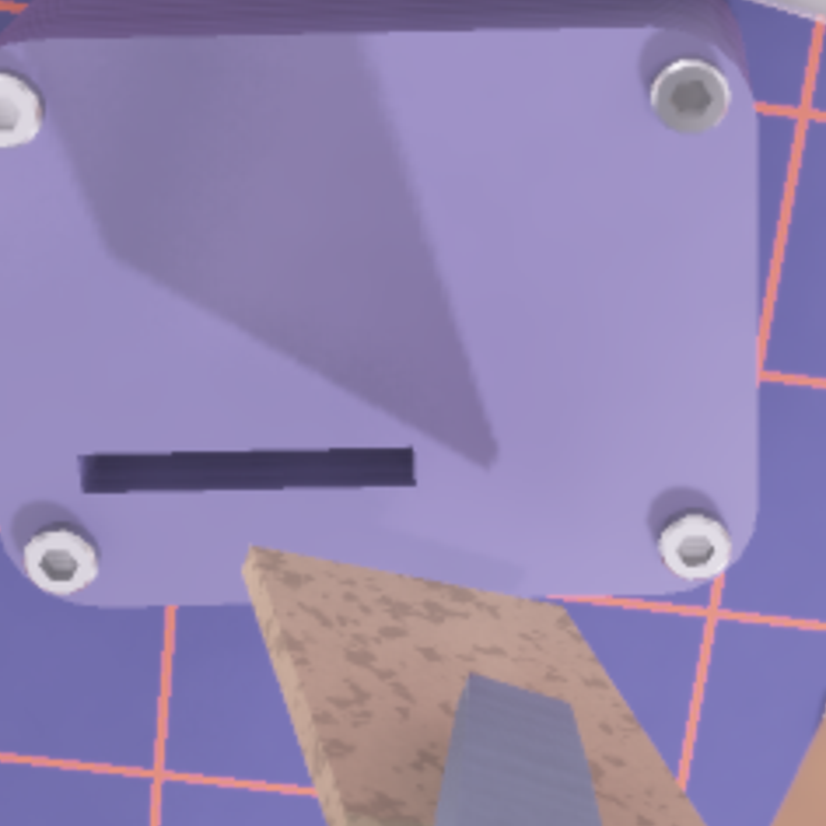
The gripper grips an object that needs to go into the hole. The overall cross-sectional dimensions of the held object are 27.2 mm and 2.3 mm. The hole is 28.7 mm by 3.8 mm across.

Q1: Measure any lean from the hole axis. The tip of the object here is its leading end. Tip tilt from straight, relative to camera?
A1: 11° away from the camera.

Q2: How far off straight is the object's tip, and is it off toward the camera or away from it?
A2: 11°, away from the camera

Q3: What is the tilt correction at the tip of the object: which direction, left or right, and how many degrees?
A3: Right, 16°

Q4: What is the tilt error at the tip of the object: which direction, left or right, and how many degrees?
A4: Left, 16°

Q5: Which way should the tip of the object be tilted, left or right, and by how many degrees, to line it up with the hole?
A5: Right, 16 degrees

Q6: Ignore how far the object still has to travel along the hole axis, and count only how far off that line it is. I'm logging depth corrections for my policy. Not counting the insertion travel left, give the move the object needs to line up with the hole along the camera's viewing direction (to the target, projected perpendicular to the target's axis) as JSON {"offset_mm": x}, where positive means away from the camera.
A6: {"offset_mm": -0.7}

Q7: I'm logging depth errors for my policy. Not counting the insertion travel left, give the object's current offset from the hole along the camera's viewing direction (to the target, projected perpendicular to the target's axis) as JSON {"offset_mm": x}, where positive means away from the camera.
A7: {"offset_mm": 0.7}

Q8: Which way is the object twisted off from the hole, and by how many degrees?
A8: Clockwise, 22°

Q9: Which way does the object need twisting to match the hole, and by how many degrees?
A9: Counterclockwise, 22°

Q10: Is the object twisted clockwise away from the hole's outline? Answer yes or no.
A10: Yes

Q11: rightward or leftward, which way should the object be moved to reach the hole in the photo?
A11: leftward

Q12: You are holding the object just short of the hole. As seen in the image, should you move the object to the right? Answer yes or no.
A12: No

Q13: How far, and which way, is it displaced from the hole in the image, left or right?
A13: 15.2 mm right
